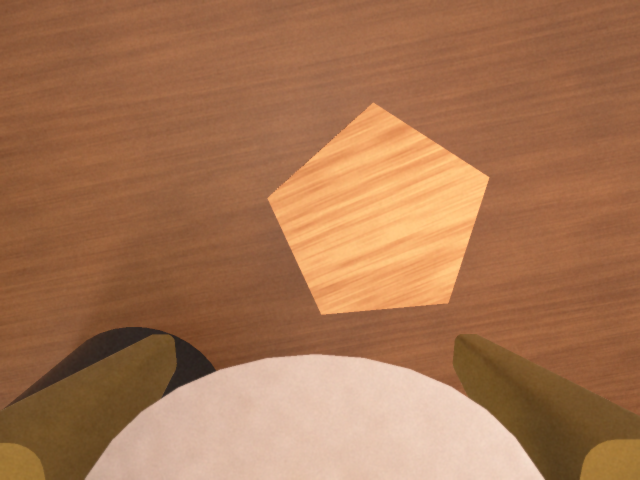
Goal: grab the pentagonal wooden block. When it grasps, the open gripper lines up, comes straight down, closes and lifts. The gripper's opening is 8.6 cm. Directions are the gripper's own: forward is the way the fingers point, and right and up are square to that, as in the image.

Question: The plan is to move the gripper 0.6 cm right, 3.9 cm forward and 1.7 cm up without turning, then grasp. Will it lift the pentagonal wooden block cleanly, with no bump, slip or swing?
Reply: Yes.
